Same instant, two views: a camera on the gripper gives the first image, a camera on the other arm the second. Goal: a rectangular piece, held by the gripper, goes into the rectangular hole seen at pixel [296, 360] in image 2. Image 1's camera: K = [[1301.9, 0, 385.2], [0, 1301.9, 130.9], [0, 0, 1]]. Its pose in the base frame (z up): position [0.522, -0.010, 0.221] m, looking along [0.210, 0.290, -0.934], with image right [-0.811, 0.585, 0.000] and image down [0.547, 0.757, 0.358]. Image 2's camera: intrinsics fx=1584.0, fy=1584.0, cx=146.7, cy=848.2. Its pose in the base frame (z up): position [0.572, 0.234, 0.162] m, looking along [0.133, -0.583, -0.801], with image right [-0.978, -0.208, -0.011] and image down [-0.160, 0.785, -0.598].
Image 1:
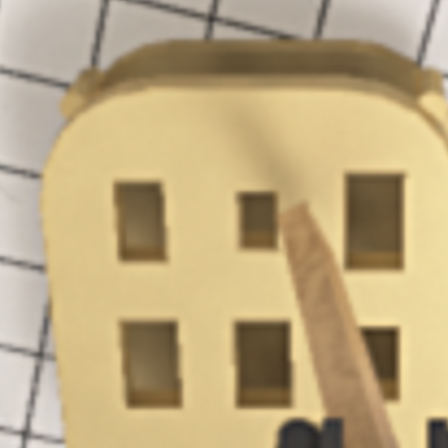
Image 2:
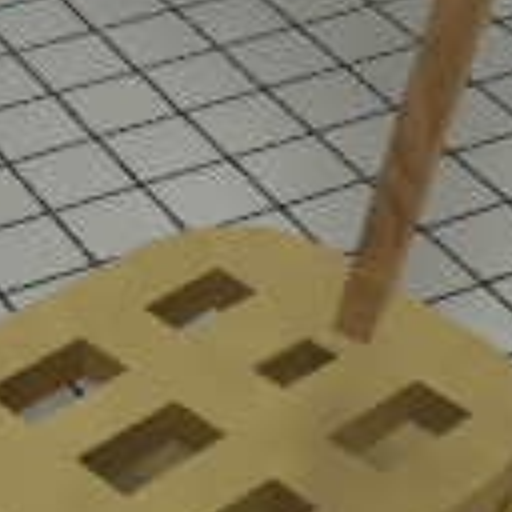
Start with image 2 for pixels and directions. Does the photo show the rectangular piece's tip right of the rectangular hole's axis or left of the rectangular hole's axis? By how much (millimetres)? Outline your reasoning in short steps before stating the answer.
Tip at [361, 316], rectangular hole at [296, 360]
Gap along the axis ≈ 9.8 mm
Pushed straight in, it lands at [354, 379]
Its miss has a component of 59.6 px right
Scale that way ≈ 7.38 px/mm
Offset = 59.6 / 7.38 = 8.1 mm
Answer: Right, 8.1 mm

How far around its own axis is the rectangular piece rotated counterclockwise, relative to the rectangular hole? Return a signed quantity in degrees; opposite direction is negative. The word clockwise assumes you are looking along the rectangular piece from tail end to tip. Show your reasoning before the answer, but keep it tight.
Across its tip, its midline runs from [343, 309] to [379, 323]
Matched to the rectangular hole, that would run from [347, 305] to [375, 327]
So it's rolled about 25° counterclockwise
Answer: +25

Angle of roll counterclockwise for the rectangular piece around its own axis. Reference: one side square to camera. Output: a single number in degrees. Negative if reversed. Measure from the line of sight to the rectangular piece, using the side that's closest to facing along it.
-7

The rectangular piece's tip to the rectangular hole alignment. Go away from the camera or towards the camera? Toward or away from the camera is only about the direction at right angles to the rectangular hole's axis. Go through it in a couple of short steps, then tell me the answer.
Image 2: tip at [361, 316], rectangular hole at [296, 360]
Image 1: tip at [304, 233], rectangular hole at [257, 222]
Let g be the gap along the axis, d the offset away from image 2's camera, and s the offset to the right in image 2
s ≈ 8.1 mm
In image 2 it looks 5.9 mm out along the axis: 0.81 g + 0.59 d - 0.01 s = 5.9
In image 1 it looks 0.2 mm out along the axis: 0.43 g - 0.53 d - 0.73 s = 0.2
Solving: g = 9.9 mm, d = -3.5 mm
Answer: Away

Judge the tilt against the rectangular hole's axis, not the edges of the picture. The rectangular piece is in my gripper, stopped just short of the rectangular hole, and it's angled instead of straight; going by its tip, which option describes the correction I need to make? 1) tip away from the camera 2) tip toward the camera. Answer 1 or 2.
2

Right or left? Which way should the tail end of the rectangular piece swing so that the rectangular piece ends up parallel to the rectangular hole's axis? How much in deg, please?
Left, 10°

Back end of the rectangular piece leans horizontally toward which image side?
Right
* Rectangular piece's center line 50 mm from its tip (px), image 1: [349, 386]
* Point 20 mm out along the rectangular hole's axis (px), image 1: [245, 279]
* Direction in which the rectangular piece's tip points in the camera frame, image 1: [-0.17, -0.29, 0.94]
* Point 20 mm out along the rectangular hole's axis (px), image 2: [306, 227]
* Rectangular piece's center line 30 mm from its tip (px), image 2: [429, 104]
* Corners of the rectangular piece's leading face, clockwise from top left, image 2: [354, 288], [390, 302], [367, 345], [331, 330]
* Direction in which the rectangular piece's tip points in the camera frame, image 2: [-0.15, 0.53, 0.84]
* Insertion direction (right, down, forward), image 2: [0.01, 0.60, 0.80]
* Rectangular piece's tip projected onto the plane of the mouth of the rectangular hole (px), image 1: [308, 207]
